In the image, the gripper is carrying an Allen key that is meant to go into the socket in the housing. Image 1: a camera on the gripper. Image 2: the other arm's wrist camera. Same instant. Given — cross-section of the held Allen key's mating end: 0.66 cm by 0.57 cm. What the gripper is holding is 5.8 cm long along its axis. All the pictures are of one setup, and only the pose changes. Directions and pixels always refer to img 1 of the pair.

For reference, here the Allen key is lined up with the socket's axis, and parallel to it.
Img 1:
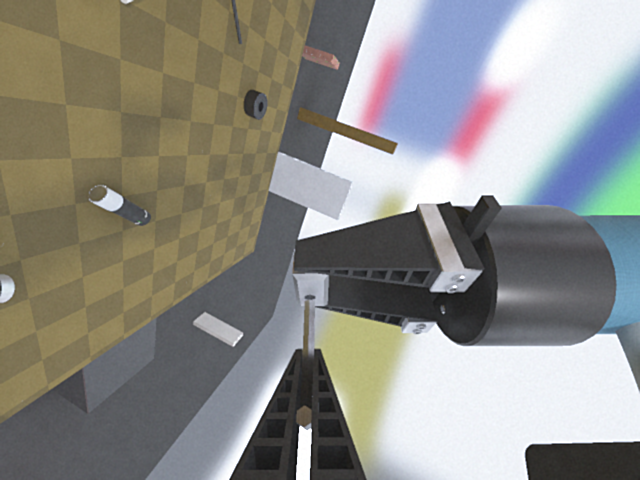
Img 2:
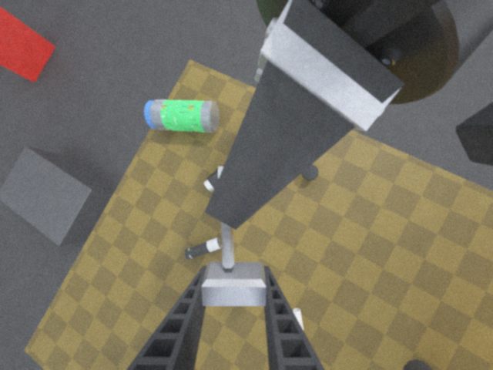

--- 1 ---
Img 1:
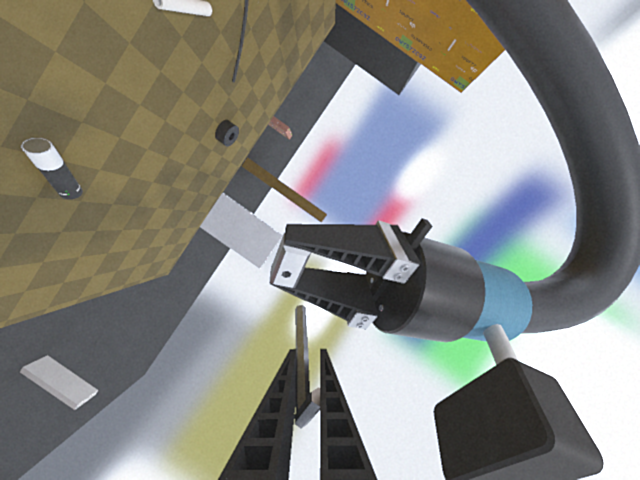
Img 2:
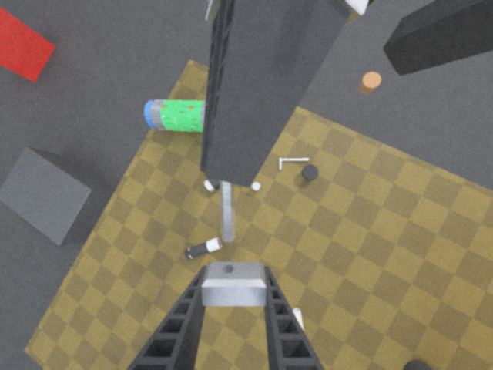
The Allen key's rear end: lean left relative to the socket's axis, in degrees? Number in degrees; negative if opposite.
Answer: 0

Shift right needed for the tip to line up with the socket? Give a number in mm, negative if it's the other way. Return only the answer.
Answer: -9
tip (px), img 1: (300, 307)
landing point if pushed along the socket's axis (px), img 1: (299, 275)
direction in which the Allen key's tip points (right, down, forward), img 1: [-0.08, -0.60, 0.79]
